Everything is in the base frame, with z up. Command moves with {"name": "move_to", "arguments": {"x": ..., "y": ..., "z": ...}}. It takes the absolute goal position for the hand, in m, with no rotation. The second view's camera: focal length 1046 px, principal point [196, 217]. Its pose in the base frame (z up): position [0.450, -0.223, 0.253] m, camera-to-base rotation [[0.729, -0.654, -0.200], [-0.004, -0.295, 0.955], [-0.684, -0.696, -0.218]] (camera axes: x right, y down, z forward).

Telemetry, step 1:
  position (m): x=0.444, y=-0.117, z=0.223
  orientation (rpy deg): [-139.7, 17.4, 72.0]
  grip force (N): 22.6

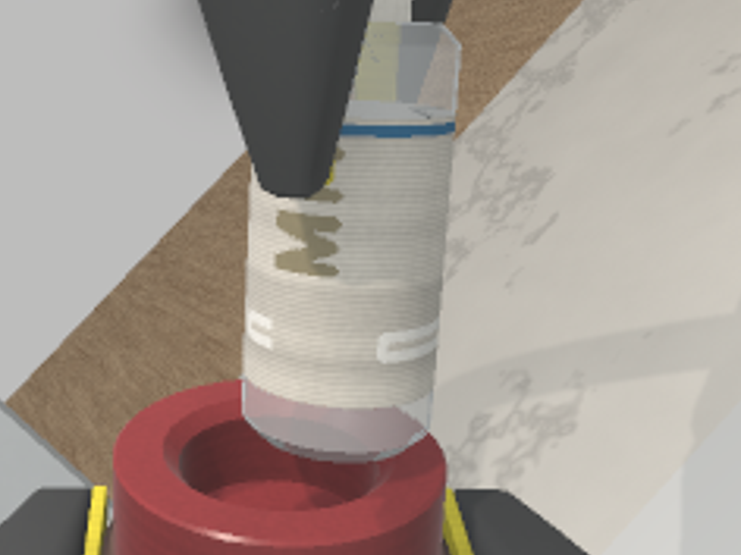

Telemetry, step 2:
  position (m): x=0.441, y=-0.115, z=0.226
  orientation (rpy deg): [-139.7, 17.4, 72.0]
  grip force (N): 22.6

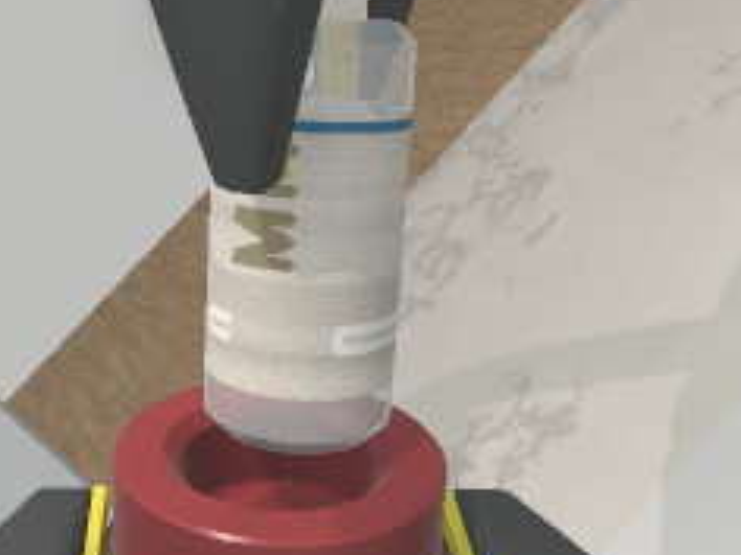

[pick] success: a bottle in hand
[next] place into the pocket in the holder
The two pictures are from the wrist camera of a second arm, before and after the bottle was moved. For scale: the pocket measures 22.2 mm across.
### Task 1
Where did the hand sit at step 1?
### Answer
x=0.444, y=-0.117, z=0.223
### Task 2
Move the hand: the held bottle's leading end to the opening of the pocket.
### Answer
{"name": "move_to", "arguments": {"x": 0.438, "y": -0.116, "z": 0.226}}
